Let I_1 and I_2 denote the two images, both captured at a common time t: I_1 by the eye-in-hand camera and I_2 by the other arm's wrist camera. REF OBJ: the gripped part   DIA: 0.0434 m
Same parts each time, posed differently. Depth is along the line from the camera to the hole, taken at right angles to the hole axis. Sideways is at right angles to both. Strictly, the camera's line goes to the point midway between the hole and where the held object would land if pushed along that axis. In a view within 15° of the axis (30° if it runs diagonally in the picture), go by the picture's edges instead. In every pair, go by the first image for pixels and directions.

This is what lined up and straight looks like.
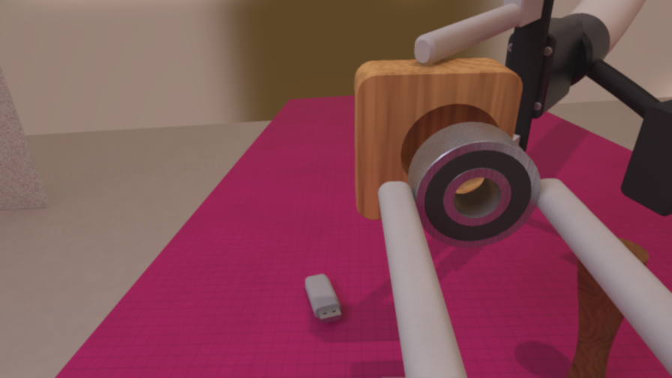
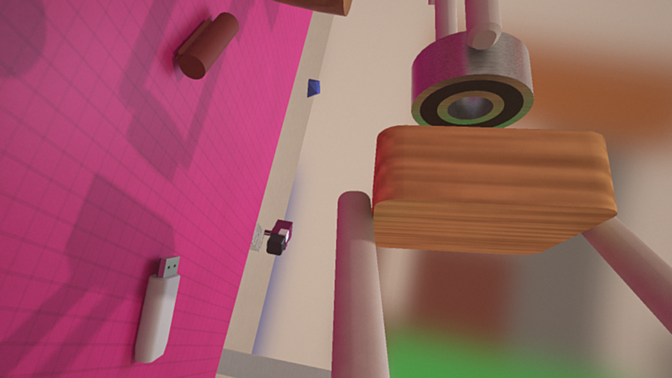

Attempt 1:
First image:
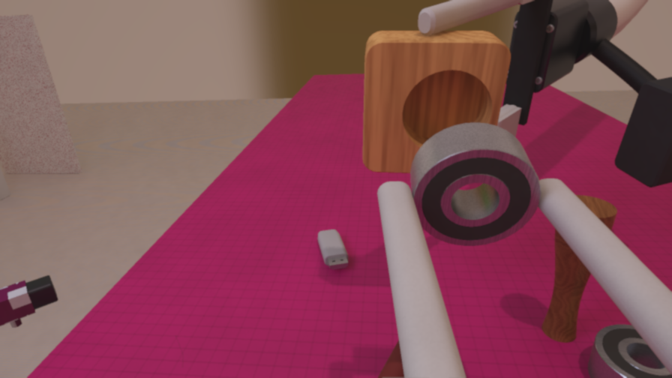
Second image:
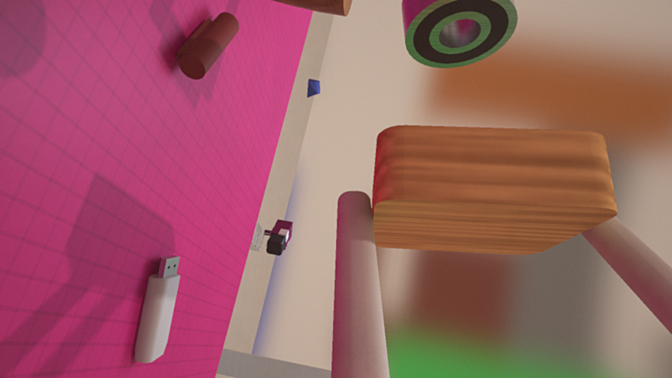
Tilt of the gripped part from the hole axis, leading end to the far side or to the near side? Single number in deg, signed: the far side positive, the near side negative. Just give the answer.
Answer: -4
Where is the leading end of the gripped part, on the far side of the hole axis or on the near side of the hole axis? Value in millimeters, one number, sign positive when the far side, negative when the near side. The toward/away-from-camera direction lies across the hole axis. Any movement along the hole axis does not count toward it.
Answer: 2
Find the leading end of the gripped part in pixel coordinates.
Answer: x=467, y=172
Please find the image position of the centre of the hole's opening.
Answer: x=446, y=113

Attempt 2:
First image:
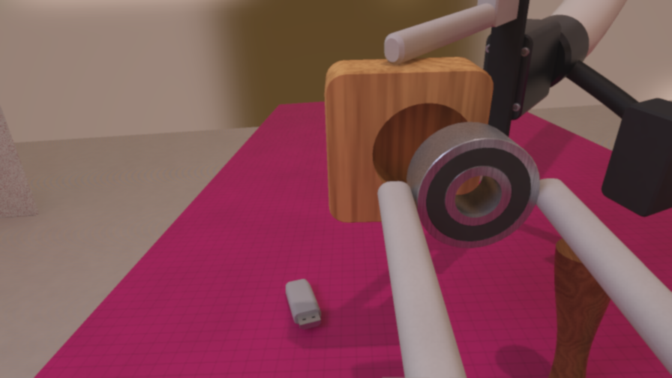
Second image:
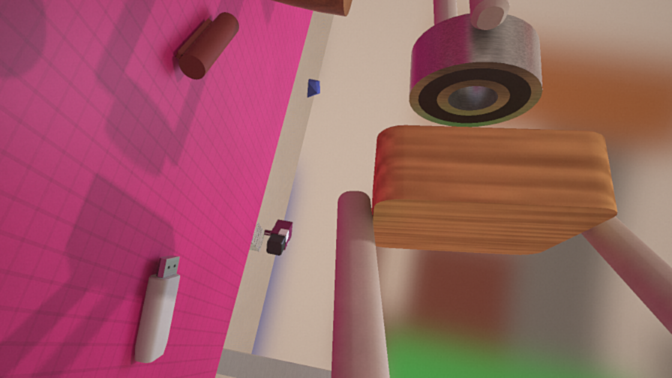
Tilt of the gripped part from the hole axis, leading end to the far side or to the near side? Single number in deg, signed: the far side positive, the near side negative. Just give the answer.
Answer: 0
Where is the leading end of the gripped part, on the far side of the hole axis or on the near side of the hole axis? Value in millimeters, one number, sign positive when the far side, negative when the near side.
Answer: 8
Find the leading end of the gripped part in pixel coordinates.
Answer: x=462, y=175
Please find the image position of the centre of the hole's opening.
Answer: x=423, y=153

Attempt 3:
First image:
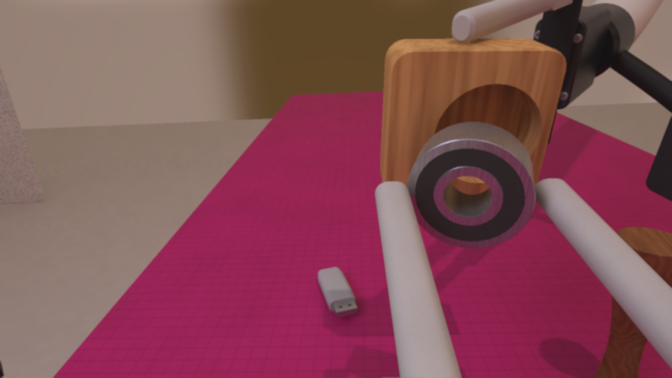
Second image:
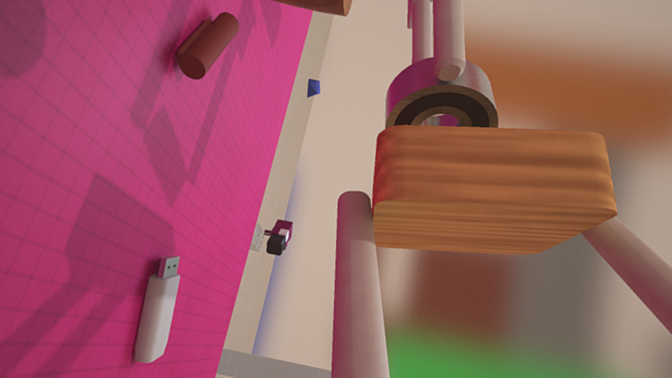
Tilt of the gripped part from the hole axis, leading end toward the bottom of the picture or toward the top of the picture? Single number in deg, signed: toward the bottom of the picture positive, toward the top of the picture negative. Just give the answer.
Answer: 0
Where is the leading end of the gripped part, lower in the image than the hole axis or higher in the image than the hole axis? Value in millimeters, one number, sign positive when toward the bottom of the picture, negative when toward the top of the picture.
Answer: 9
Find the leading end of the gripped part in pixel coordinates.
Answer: x=471, y=175
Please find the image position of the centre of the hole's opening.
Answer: x=487, y=136
